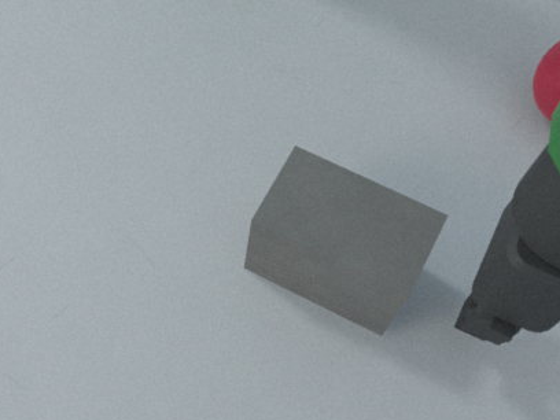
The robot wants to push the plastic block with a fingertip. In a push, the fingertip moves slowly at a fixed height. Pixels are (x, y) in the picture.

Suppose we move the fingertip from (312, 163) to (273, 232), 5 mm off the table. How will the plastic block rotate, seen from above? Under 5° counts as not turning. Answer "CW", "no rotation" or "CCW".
CCW
